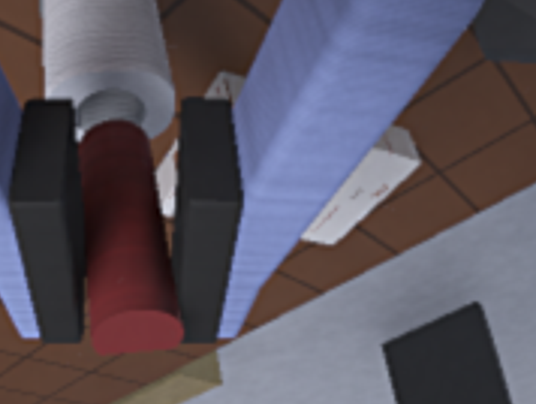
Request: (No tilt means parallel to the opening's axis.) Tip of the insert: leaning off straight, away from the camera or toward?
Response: Away
